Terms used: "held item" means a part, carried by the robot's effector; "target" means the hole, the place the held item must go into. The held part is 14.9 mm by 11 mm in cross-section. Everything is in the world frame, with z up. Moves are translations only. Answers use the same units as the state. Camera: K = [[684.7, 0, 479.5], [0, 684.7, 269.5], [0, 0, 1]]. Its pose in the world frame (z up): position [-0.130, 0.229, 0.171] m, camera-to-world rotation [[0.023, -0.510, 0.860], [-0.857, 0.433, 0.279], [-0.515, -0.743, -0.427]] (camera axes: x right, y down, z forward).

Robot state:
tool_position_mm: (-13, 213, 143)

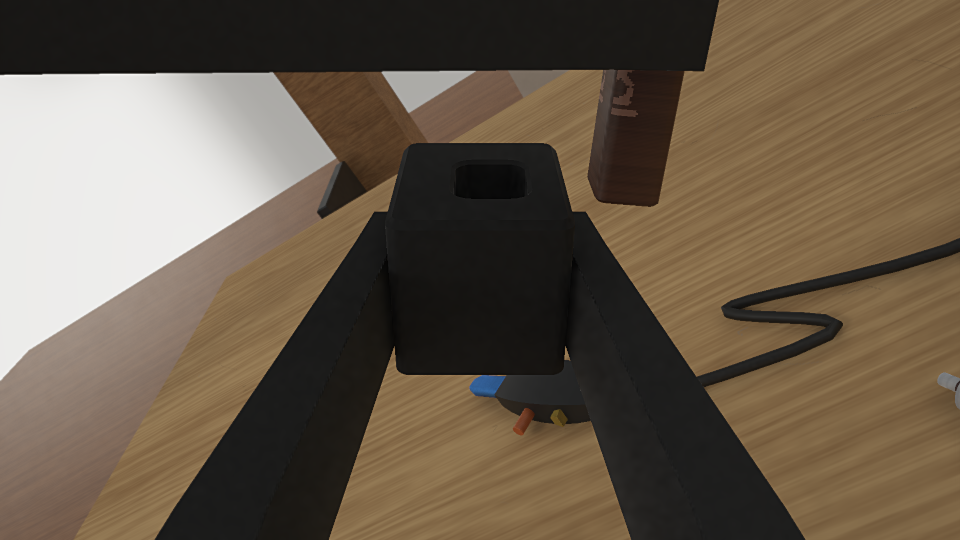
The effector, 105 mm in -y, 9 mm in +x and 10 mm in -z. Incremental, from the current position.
(9, -105, -10)
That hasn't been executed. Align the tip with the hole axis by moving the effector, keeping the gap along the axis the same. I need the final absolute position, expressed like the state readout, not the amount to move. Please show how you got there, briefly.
Now at (-13, 213, 143)
Move by (20, 20, 12)
x: -13 + 20 = 7
y: 213 + 20 = 233
z: 143 + 12 = 155
Final answer: (7, 233, 155)
